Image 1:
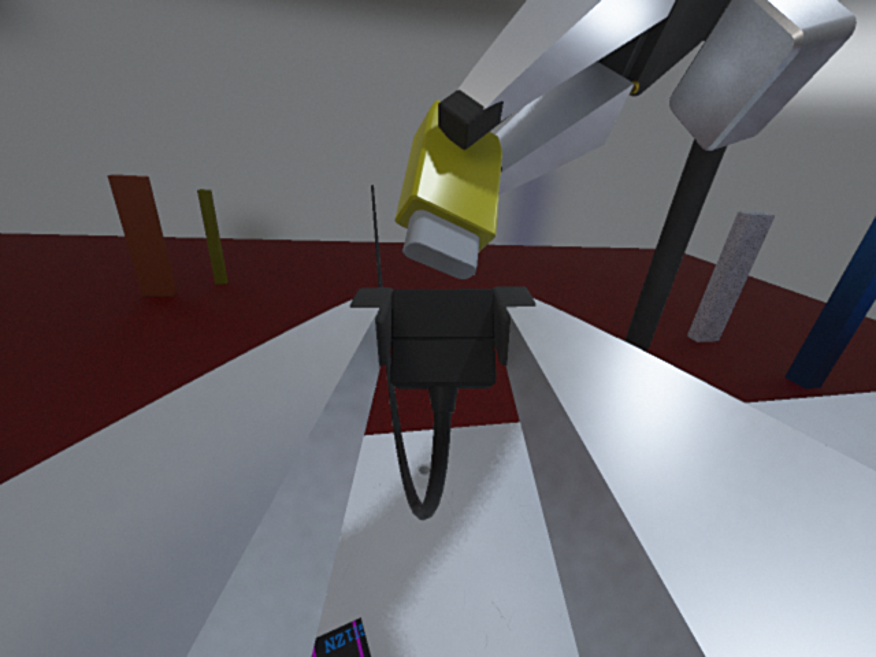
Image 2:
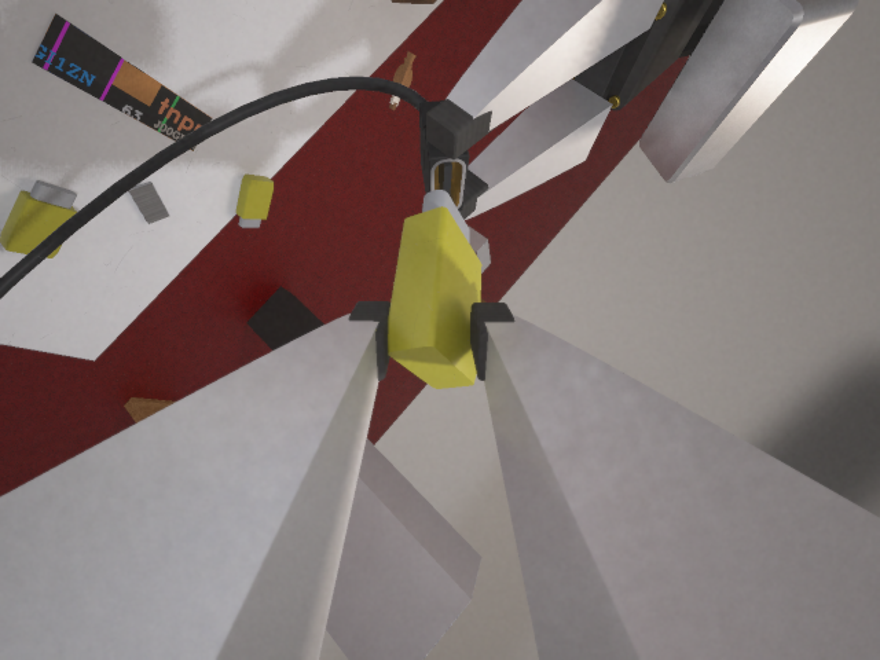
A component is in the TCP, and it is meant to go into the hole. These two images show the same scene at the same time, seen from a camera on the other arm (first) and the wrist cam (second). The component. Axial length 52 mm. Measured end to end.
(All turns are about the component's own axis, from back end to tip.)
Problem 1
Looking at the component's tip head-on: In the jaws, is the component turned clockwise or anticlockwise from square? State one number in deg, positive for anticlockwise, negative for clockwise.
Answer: -28
